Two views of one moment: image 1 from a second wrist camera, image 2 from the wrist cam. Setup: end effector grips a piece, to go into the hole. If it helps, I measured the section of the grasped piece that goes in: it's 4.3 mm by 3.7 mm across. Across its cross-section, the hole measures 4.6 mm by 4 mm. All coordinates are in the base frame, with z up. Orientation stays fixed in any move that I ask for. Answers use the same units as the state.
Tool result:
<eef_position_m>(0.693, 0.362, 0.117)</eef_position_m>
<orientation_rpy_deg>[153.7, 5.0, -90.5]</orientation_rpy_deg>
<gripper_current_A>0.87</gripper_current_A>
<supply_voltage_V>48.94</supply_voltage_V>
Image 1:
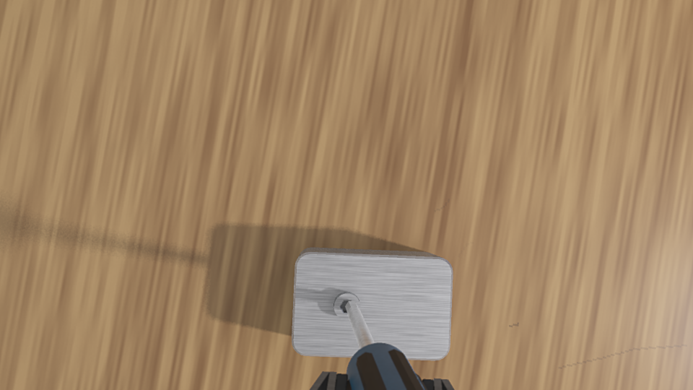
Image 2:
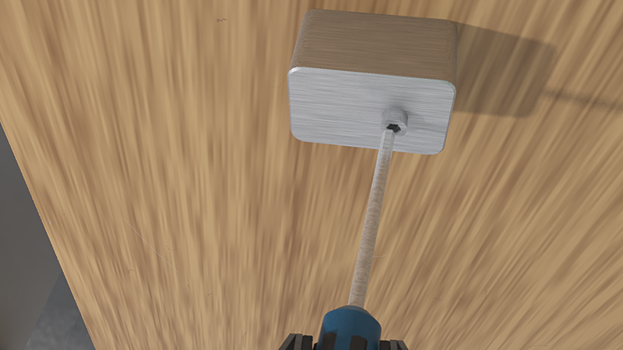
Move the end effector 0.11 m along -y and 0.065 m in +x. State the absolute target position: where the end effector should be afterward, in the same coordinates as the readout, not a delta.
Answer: (0.758, 0.252, 0.117)
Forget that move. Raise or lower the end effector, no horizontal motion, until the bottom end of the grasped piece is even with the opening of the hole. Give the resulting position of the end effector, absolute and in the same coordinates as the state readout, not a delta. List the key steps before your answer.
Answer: Now at (0.693, 0.362, 0.117)
Move by (0.000, 0.000, -0.002)
x: 0.693 + 0.000 = 0.693
y: 0.362 + 0.000 = 0.362
z: 0.117 - 0.002 = 0.115
Final answer: (0.693, 0.362, 0.115)
